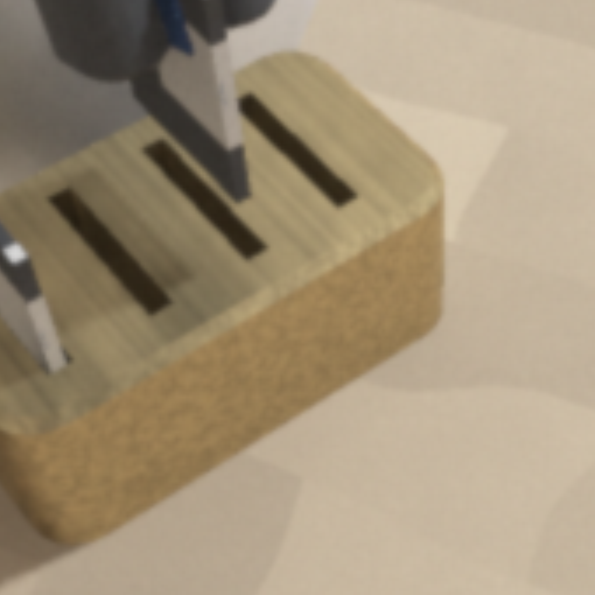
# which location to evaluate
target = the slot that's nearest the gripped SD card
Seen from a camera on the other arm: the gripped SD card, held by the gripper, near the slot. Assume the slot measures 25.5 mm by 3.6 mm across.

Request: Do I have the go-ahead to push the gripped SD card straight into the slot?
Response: Yes. It's lined up and straight, so push it straight in.

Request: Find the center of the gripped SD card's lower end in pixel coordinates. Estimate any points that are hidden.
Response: (191, 147)

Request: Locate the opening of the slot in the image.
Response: (203, 197)

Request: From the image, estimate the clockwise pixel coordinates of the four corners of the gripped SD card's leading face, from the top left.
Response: (133, 99), (147, 92), (251, 197), (237, 205)

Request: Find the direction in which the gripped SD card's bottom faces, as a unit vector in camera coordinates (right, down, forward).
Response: [0.00, 0.57, 0.82]

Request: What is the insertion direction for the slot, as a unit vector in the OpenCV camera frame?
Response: [0.00, 0.57, 0.82]

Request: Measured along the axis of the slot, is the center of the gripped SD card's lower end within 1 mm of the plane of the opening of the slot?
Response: no

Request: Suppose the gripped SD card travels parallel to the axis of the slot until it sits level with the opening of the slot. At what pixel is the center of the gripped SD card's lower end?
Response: (201, 200)
